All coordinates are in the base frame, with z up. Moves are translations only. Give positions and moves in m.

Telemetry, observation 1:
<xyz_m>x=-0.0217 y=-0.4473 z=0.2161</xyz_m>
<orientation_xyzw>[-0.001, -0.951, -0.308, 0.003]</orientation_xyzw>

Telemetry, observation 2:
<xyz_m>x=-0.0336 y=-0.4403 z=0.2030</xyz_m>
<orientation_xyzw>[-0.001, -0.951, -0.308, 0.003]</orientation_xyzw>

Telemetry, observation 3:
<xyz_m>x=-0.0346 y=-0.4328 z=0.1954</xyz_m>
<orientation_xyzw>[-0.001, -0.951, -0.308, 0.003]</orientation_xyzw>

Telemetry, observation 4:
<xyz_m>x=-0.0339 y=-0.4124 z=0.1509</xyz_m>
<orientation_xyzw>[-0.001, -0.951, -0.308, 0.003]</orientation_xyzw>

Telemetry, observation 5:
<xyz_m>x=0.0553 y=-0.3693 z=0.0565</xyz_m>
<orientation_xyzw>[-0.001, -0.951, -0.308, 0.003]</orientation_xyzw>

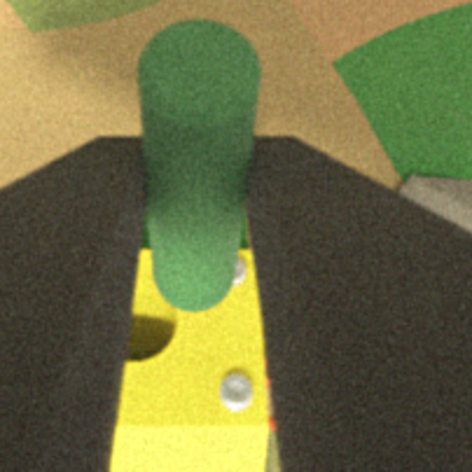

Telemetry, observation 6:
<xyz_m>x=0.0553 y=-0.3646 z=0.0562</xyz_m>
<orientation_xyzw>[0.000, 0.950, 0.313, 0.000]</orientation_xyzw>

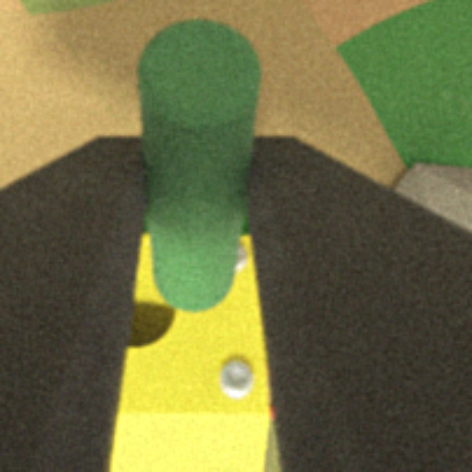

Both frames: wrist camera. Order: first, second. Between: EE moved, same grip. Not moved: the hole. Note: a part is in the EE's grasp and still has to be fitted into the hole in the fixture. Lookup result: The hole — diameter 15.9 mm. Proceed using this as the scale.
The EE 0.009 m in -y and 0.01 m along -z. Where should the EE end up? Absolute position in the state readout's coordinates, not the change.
x=0.0553 y=-0.3736 z=0.0462

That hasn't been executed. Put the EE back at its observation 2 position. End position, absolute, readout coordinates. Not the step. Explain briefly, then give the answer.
Now at x=0.0553 y=-0.3646 z=0.0562
Move by x=-0.0889 y=-0.0757 z=0.1468
x: 0.0553 - 0.0889 = -0.0336
y: -0.3646 - 0.0757 = -0.4403
z: 0.0562 + 0.1468 = 0.2030
Answer: x=-0.0336 y=-0.4403 z=0.2030
